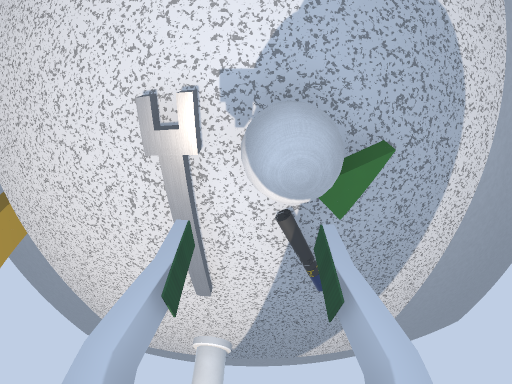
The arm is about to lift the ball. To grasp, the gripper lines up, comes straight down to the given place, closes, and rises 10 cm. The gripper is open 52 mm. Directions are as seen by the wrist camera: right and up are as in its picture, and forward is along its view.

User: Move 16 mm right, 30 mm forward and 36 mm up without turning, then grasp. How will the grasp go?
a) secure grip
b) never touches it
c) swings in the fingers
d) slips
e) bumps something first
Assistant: e

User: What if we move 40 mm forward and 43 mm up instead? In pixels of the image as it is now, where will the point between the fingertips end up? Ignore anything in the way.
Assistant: [255, 150]

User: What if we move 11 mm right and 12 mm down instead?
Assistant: [281, 263]

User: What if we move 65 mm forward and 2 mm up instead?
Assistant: [255, 215]

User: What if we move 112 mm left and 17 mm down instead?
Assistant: [60, 252]
